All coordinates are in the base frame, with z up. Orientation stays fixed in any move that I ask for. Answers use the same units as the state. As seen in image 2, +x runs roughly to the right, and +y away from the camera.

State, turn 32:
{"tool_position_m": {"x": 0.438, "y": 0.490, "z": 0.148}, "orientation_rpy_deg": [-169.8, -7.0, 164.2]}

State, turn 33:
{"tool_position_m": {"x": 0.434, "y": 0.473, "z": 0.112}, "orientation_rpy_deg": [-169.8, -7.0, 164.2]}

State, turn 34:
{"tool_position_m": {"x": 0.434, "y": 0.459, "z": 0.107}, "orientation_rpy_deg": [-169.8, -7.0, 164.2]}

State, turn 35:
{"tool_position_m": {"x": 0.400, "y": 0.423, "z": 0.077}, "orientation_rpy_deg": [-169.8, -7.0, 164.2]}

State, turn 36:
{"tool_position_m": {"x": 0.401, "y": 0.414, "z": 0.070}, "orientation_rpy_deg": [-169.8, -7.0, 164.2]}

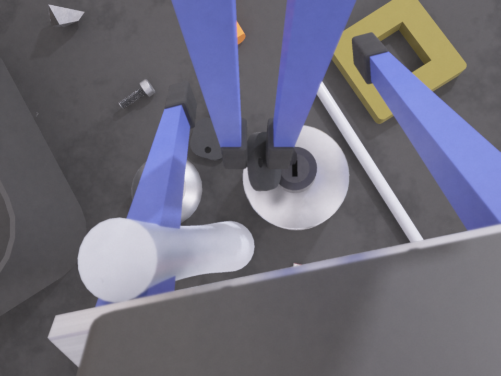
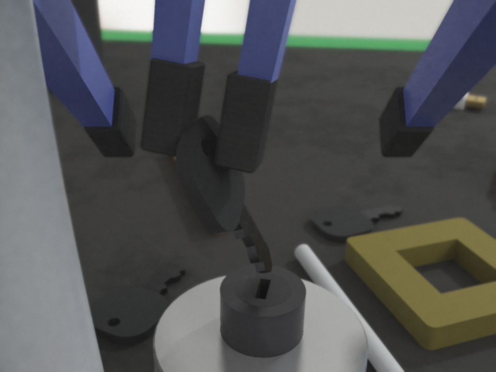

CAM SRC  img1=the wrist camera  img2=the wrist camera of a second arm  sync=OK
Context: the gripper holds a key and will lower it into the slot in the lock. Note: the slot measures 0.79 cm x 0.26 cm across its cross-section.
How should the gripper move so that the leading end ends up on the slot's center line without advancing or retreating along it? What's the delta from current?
{"x": -0.001, "y": -0.005, "z": 0.000}
